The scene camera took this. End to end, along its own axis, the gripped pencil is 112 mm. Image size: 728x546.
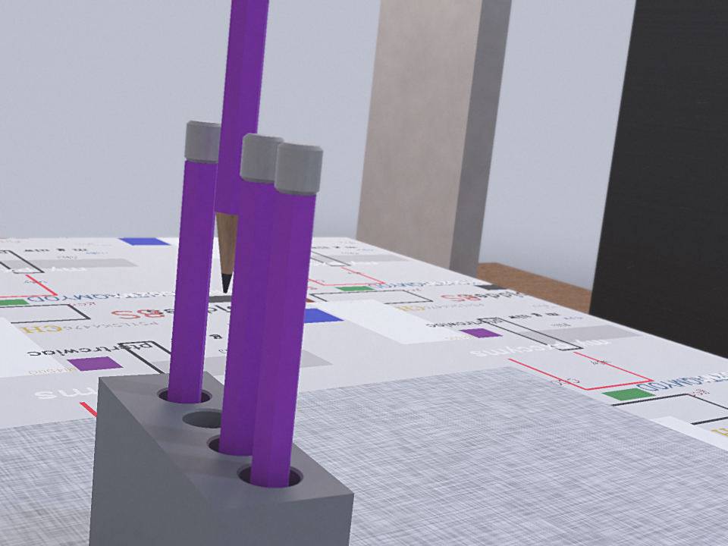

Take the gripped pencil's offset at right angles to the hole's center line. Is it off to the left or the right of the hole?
right
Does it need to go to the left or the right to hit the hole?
left
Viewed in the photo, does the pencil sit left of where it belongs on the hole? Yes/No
No
